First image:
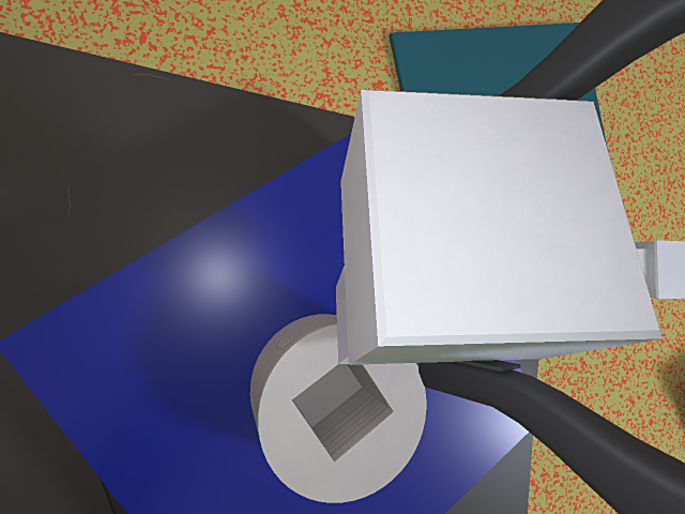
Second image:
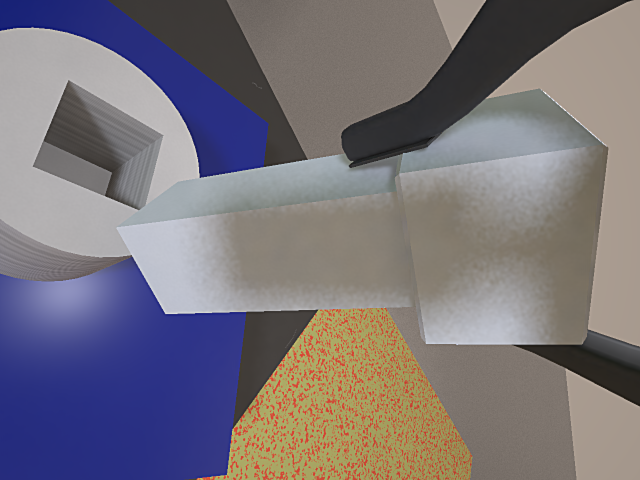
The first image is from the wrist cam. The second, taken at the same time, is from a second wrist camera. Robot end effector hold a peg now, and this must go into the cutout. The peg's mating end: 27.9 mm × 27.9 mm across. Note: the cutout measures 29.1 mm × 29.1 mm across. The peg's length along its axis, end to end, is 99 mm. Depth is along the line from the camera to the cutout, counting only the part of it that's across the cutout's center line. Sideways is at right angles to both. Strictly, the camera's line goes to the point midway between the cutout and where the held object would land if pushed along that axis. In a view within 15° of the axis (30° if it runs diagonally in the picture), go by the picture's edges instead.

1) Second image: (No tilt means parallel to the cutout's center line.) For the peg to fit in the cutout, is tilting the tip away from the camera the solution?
Yes
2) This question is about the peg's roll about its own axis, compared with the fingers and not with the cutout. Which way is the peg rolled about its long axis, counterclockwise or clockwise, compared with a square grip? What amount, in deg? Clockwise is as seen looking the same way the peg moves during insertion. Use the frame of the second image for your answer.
Counterclockwise, 1°
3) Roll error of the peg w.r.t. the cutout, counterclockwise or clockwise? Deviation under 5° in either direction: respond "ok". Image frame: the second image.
Clockwise
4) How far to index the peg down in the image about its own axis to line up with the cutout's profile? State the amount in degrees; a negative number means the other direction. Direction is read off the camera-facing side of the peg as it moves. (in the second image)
35
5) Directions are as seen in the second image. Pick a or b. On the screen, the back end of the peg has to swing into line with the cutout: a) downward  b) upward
b
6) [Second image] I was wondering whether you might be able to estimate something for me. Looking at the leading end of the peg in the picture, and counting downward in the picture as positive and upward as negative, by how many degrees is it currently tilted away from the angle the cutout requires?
-16°
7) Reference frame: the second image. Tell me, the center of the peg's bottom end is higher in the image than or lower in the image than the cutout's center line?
Lower
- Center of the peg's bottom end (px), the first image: (374, 324)
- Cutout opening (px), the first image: (344, 406)
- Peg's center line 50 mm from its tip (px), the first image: (411, 289)
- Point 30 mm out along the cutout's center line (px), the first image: (373, 435)
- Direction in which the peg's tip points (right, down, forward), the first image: [-0.11, 0.33, 0.94]
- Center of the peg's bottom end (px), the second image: (172, 244)
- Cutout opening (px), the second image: (107, 148)
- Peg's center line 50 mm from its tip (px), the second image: (336, 228)
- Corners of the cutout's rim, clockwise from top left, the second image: (68, 80), (163, 135), (143, 212), (32, 166)
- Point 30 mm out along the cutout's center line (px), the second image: (162, 103)
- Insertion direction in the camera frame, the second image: [-0.78, 0.23, 0.59]
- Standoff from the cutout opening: 8.5 mm
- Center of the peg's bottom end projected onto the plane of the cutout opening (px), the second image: (156, 251)
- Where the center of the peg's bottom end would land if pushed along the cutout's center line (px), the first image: (366, 321)
